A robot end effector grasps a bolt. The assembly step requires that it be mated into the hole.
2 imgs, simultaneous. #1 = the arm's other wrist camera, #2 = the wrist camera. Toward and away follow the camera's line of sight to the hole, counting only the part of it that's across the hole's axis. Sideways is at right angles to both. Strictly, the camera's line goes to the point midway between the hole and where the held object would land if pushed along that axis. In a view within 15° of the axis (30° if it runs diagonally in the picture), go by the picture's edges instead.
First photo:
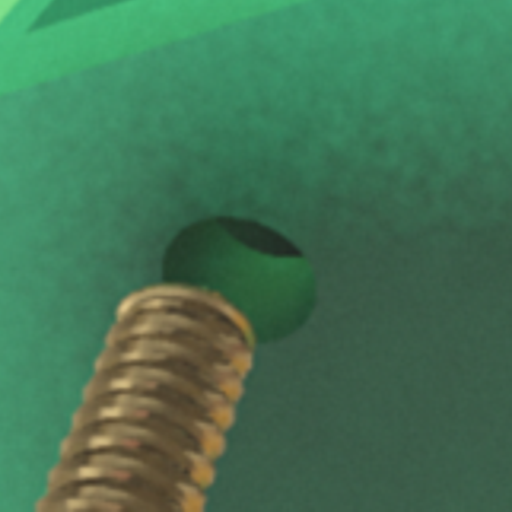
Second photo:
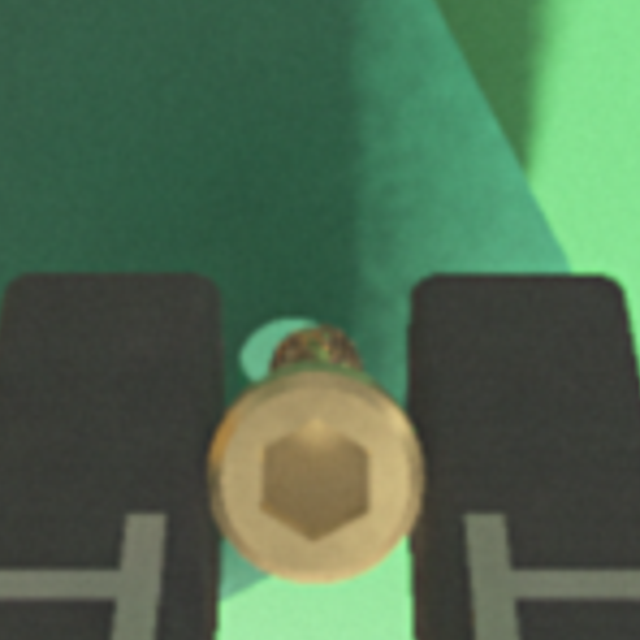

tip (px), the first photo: (189, 324)
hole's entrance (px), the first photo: (239, 281)
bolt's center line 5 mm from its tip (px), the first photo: (149, 432)
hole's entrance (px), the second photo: (292, 371)
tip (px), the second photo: (315, 371)
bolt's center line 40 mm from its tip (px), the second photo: (315, 472)
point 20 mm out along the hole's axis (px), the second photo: (298, 479)
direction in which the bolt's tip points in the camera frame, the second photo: [0.00, -0.09, 1.00]
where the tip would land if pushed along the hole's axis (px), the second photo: (314, 361)
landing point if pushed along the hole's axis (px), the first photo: (207, 288)
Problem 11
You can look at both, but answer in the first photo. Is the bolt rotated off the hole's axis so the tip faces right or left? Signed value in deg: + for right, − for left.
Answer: -5
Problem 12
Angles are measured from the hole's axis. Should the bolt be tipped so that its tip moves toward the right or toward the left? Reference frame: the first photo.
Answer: Its tip should move toward the right.
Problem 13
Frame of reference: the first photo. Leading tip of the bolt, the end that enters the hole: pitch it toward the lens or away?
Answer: Away
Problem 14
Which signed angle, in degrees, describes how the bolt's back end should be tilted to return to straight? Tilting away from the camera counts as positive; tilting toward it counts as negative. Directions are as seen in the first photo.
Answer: -10°
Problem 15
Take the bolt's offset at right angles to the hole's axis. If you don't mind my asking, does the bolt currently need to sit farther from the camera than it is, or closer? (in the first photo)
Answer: closer
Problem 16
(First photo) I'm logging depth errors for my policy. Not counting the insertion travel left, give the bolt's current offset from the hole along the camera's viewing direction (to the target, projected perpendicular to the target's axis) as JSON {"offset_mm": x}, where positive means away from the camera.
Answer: {"offset_mm": 1}
